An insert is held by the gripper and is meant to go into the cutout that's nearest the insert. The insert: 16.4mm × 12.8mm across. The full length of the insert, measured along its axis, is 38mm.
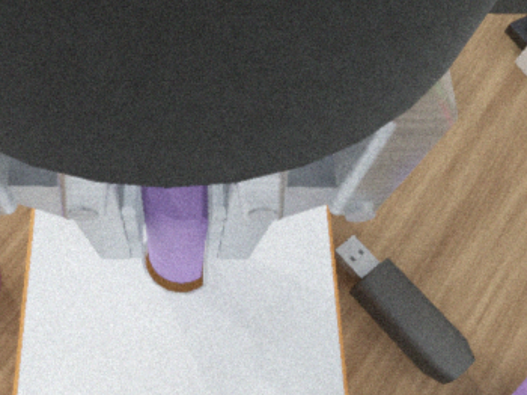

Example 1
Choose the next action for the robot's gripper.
It's lined up and straight, so push it straight in.
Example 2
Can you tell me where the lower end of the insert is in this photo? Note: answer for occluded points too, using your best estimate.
(181, 252)
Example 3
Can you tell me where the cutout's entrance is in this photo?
(181, 256)
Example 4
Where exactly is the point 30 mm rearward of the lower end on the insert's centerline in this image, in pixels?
(183, 203)
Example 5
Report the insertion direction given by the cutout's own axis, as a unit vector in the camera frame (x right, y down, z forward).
[-0.02, 0.36, 0.93]
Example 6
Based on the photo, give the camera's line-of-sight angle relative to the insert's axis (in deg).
19 degrees
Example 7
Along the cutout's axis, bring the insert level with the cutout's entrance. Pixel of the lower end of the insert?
(181, 256)
